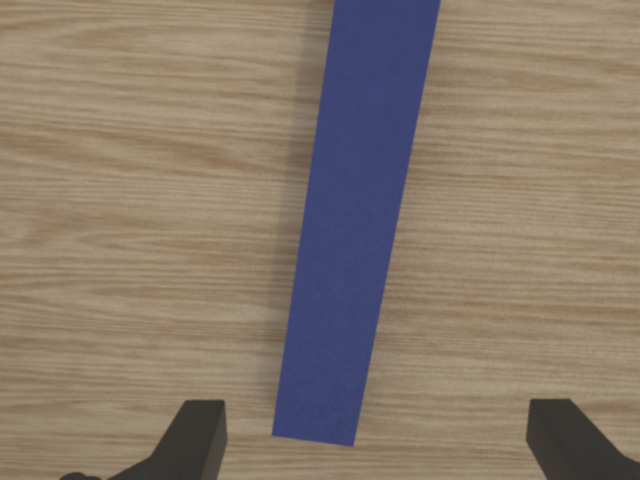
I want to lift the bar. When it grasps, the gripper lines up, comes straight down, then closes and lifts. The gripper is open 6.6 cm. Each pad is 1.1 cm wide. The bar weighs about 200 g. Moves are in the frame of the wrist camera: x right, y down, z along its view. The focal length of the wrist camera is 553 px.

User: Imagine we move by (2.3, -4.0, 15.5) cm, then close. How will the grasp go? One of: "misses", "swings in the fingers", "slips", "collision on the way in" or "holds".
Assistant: collision on the way in

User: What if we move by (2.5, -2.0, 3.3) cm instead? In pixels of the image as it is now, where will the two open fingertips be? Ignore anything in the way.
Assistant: (335, 312) and (571, 310)

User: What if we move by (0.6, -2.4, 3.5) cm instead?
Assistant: (269, 296) and (502, 294)

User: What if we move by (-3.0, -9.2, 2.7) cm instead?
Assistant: (132, 48) and (378, 44)

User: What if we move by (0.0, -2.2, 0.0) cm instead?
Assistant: (226, 320) and (527, 318)

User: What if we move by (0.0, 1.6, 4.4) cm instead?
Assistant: (251, 428) and (472, 427)

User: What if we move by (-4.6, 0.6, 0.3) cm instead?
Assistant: (27, 441) and (319, 441)
